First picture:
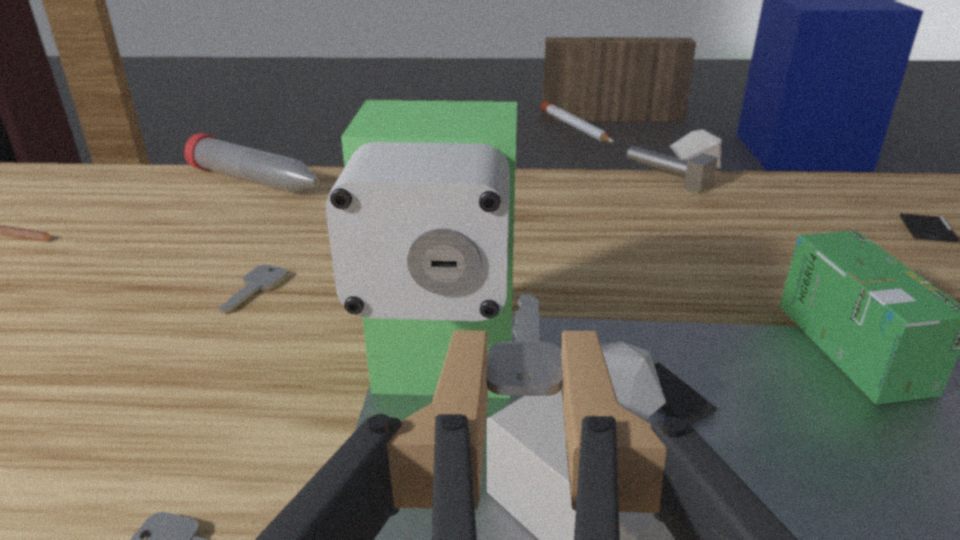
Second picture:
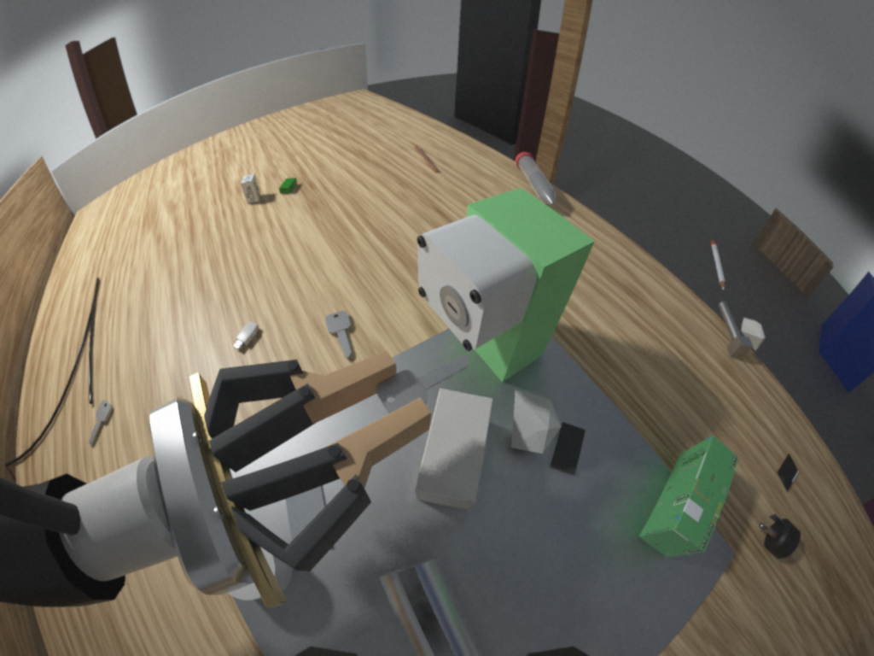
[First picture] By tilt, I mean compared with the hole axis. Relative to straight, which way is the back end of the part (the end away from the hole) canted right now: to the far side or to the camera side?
Camera side
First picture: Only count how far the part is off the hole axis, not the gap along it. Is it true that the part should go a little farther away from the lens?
No
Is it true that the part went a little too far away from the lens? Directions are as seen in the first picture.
Yes
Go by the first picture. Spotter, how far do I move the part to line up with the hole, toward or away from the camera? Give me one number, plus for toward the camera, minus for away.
+3.2 mm
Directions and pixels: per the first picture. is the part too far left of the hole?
no
